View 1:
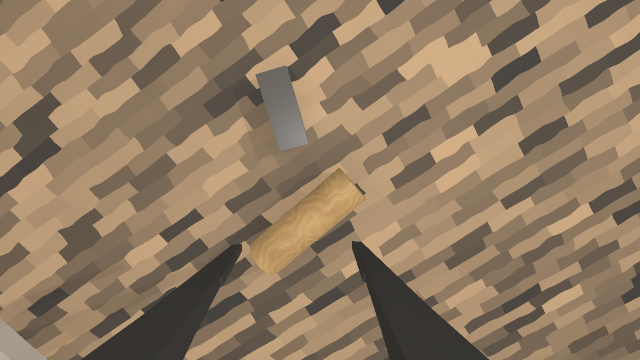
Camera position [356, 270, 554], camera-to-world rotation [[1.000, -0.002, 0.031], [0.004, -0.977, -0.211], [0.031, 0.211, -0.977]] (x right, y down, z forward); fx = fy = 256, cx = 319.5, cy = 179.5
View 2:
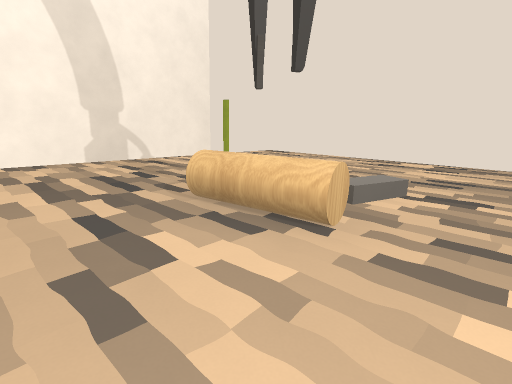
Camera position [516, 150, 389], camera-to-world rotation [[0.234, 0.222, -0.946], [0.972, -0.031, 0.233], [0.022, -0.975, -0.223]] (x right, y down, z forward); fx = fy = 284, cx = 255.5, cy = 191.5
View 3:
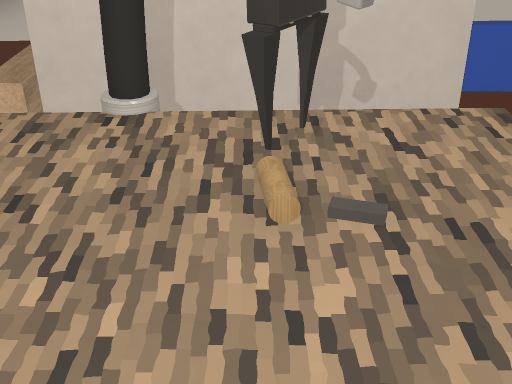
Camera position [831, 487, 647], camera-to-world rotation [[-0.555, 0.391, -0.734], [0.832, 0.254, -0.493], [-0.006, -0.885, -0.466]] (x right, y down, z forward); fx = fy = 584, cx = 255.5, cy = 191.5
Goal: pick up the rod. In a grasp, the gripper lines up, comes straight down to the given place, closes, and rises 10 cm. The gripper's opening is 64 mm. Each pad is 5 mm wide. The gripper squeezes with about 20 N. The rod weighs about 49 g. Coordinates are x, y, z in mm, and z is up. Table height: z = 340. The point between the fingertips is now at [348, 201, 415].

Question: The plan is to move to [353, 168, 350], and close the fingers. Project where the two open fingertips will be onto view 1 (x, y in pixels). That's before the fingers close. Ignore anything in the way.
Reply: [270, 246] and [344, 244]

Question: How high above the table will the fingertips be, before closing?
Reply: 10 mm

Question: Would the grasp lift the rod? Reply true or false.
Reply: false

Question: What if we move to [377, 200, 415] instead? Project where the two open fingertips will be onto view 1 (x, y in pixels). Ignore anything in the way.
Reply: [293, 247] and [401, 245]
